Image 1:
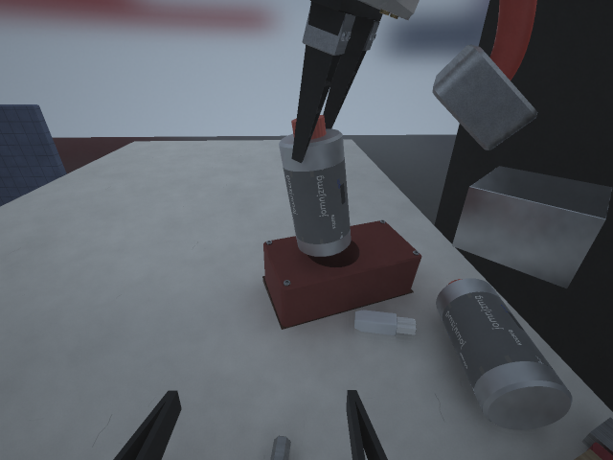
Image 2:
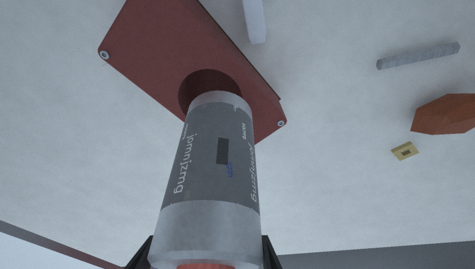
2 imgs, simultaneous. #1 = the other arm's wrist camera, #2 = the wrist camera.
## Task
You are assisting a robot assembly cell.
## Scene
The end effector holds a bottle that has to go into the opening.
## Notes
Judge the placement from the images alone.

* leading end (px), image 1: (324, 242)
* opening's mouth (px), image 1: (332, 249)
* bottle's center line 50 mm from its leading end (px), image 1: (317, 189)
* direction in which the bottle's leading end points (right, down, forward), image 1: [0.14, 0.86, 0.49]
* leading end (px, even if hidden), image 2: (220, 115)
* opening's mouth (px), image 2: (210, 101)
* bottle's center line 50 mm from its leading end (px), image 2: (214, 175)
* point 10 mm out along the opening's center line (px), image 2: (209, 107)
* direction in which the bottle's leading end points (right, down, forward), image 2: [0.00, -0.74, 0.67]
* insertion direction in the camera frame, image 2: [0.00, -0.59, 0.80]
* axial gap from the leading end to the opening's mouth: 11.2 mm
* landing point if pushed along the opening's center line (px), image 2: (221, 108)
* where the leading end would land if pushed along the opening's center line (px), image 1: (323, 252)
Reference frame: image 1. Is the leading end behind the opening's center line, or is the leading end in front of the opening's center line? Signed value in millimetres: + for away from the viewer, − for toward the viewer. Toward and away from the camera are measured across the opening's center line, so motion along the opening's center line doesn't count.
-6.4
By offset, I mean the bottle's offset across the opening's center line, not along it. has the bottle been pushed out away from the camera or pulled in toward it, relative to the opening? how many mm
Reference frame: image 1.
pulled in toward the camera, 6.4 mm
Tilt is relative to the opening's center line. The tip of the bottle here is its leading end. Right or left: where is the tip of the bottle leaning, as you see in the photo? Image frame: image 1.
right
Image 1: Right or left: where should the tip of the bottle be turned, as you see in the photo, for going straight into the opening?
left
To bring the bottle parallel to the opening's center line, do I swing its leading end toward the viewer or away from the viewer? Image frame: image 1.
away
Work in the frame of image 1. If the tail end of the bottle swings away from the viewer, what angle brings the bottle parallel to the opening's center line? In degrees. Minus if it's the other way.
-3.1
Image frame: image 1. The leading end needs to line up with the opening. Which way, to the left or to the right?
right
